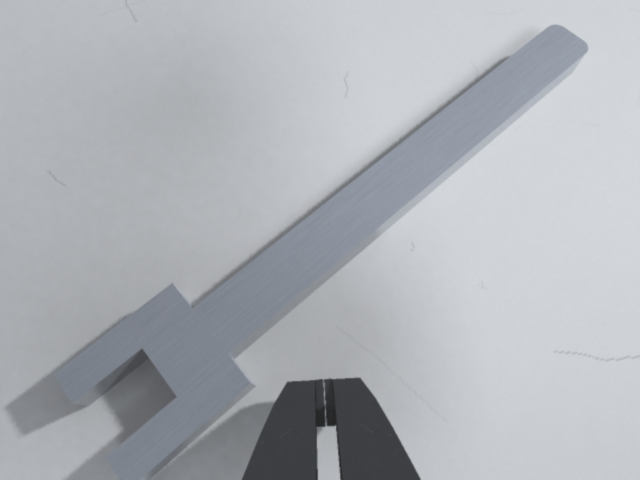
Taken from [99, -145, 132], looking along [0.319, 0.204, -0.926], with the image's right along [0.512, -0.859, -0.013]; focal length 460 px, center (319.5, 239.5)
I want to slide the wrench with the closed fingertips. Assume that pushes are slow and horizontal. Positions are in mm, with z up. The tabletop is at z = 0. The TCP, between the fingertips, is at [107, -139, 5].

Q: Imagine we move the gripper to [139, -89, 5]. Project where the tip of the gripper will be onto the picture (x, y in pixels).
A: [234, 208]

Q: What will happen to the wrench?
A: It slides, and turns clockwise by about 20° (seen from above).

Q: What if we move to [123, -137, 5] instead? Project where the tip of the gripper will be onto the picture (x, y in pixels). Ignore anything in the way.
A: [343, 333]
